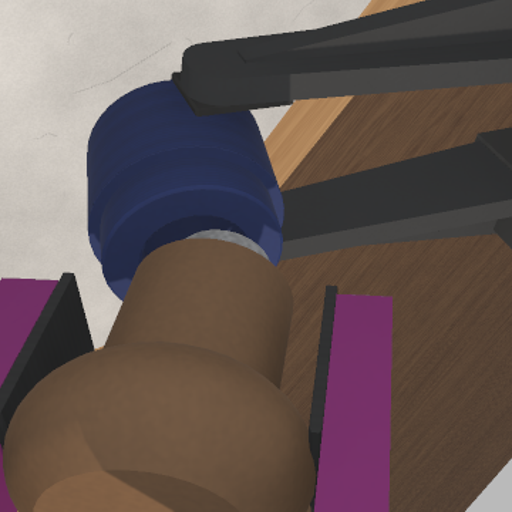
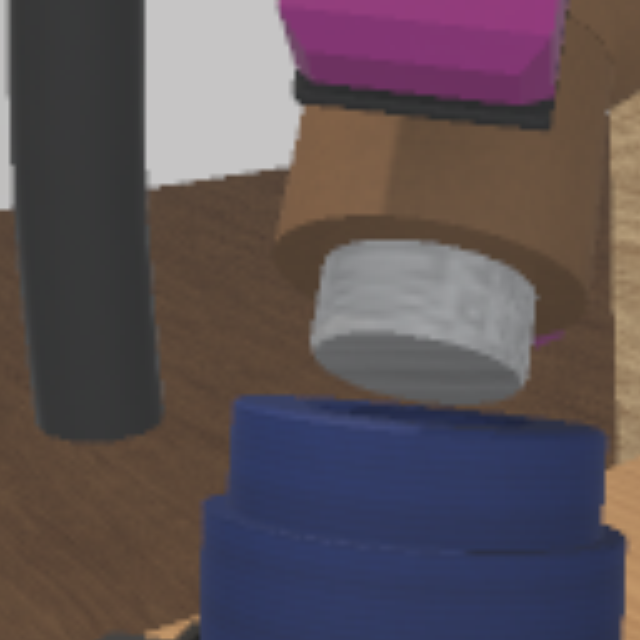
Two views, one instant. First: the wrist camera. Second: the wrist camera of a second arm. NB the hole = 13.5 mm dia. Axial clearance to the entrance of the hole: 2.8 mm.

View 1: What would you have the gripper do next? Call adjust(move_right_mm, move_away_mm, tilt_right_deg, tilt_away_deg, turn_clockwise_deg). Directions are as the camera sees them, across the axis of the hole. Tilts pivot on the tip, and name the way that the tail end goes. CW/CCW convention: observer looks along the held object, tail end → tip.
adjust(-3.1, 0.0, 20, 2, 0)
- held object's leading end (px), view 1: [222, 266]
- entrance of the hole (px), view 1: [196, 257]
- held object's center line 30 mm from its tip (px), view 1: [158, 485]
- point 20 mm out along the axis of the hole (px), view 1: [217, 380]
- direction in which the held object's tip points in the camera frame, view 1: [0.03, -0.57, 0.82]
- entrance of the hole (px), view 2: [419, 414]
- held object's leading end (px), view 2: [417, 370]
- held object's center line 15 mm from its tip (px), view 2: [450, 147]
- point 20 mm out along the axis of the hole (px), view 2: [445, 93]
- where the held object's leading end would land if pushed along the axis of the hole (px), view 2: [414, 416]
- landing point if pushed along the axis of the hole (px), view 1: [219, 252]
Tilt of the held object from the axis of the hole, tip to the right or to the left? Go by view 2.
left
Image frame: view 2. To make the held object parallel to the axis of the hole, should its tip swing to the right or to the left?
right
